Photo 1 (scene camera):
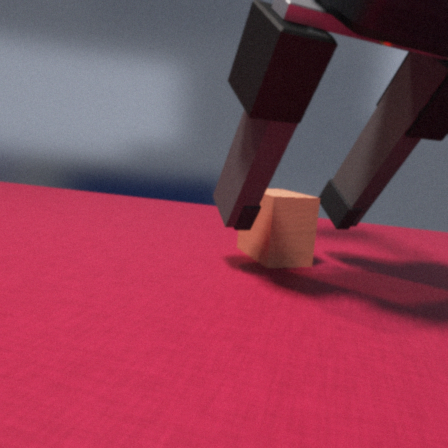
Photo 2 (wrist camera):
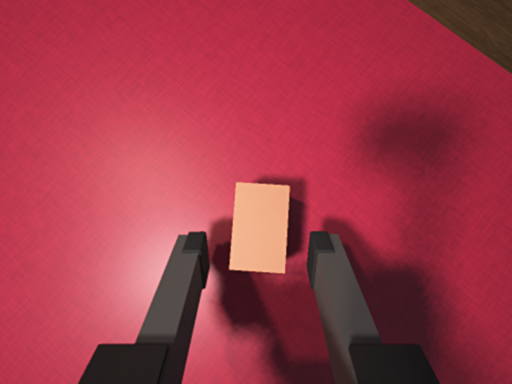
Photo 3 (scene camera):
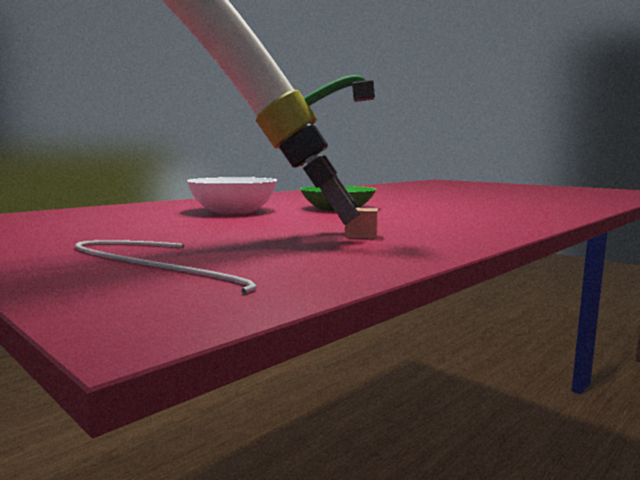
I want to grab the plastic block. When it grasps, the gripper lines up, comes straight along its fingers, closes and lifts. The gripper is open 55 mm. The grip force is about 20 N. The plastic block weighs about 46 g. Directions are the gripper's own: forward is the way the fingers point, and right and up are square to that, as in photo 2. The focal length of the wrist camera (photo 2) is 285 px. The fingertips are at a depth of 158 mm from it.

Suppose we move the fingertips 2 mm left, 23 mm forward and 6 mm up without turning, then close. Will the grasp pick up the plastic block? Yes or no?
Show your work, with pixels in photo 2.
Open fingertips: (210, 217) and (299, 217)
Their height above the table: 13 mm
Way in: clear.
The fingers overlap it by 38 mm from their tips.
Width at the pads: 28 mm
Once gripped, the pads press on it head-on.
Weight: about 46 g
Center of mass: (259, 226)
The pads can hold that.
Answer: Yes

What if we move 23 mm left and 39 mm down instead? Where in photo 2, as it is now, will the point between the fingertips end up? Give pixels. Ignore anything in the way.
(220, 299)

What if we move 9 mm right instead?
(274, 250)
